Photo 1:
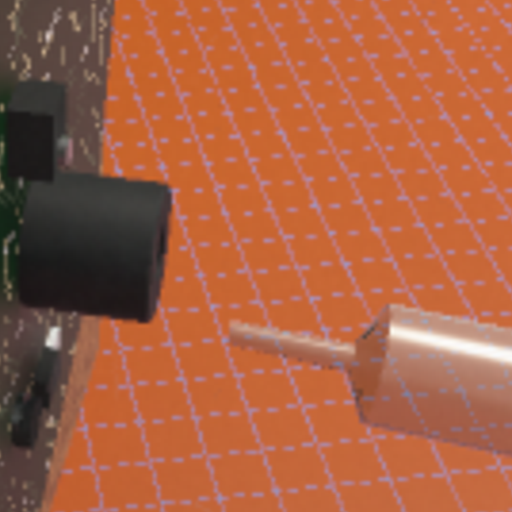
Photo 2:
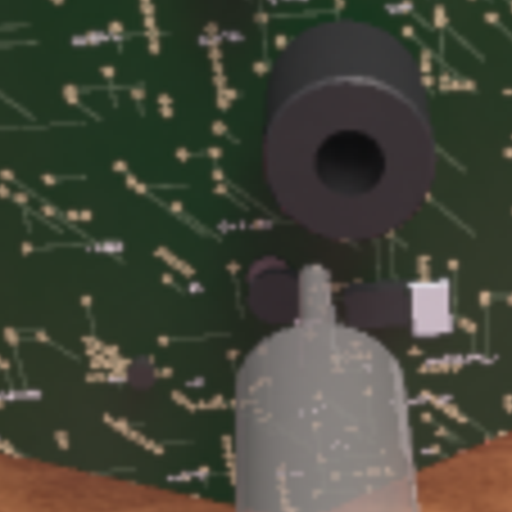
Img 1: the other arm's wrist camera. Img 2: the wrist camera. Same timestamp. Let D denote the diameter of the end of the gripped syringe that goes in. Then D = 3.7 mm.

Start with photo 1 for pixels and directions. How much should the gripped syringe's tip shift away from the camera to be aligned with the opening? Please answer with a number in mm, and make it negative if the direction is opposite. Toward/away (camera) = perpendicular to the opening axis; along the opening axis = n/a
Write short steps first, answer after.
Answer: Photo 1: tip at x=229, y=332, opening at x=160, y=253
Photo 2: tip at x=314, y=277, opening at x=349, y=163
Let g be the gap along the axis, d the offset away from photo 1's camera, and s the offset downward in photo 1
s ≈ 8.7 mm
In photo 1 it looks 10.0 mm out along the axis: 0.99 g + 0.1 d = 10.0
In photo 2 it looks -4.3 mm across the axis (right is positive): 0.81 d - 0.59 s = -4.3
Solving: g = 10.0 mm, d = 1.0 mm
Answer: -1.0
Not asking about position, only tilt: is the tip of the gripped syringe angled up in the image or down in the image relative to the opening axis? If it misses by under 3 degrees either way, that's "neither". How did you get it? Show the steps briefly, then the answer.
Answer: Tip at x=229, y=332
30 mm back along its center line: x=464, y=383
If it were straight, that would be at x=470, y=365
The difference has a component of 18.9 px down in the image
At about 8.07 px/mm, that's 18.9 / 8.07 = 2.3 mm
Its tail end leans asin(2.3 / 30) = 4° that way, so its tip points up in the image
Answer: Up
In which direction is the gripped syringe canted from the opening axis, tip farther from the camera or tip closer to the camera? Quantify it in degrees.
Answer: 5 degrees closer
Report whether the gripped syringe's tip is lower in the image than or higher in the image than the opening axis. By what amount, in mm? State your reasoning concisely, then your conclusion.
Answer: Tip at x=229, y=332, opening at x=160, y=253
Gap along the axis ≈ 10.0 mm
Pushed straight in, it lands at x=152, y=322
Its miss has a component of 68.6 px down in the image
Scale that way ≈ 7.86 px/mm
Offset = 68.6 / 7.86 = 8.7 mm
Answer: 8.7 mm lower
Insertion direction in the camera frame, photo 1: [-0.97, -0.14, 0.17]
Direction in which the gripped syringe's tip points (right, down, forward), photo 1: [-0.97, -0.21, 0.09]
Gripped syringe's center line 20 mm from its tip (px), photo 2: x=321, y=401
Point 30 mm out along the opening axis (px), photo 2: x=358, y=305
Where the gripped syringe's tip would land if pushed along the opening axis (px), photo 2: x=313, y=233
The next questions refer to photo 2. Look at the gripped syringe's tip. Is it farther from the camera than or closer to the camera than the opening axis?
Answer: Farther
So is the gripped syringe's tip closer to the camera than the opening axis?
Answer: No
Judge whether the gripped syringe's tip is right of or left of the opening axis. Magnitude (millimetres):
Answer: 4.0 mm left
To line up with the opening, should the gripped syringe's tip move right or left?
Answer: Right
